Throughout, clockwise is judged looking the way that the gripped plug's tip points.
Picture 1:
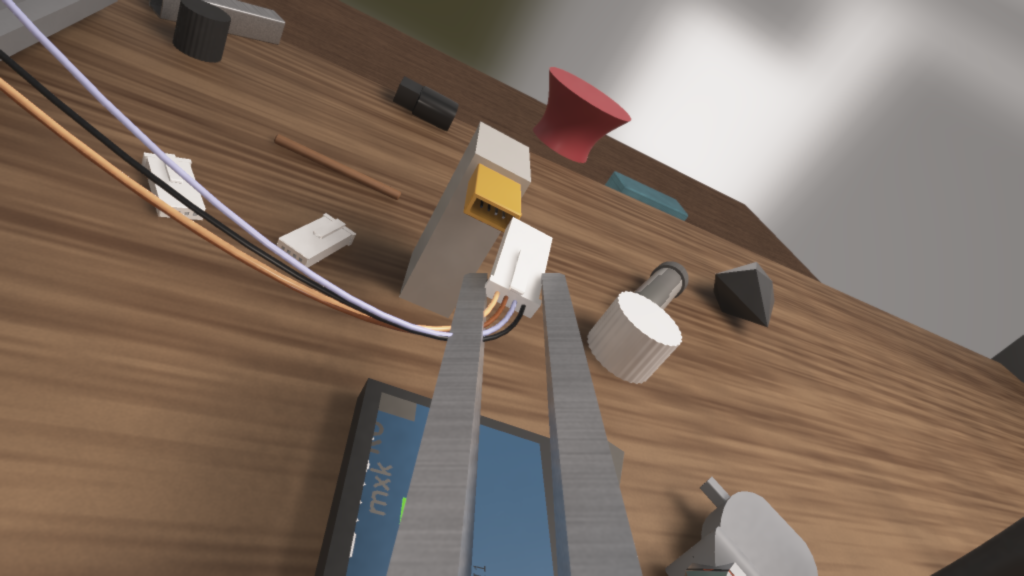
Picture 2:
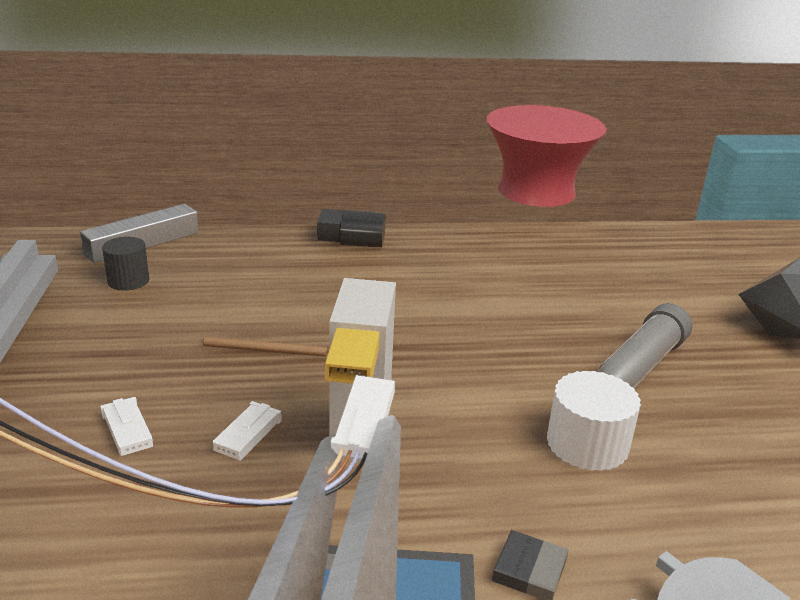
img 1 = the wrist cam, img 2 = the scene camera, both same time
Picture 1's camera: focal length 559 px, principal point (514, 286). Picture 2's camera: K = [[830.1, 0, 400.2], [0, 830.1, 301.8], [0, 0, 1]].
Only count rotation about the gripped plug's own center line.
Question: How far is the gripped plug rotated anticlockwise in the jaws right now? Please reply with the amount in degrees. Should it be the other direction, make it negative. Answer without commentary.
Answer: -27
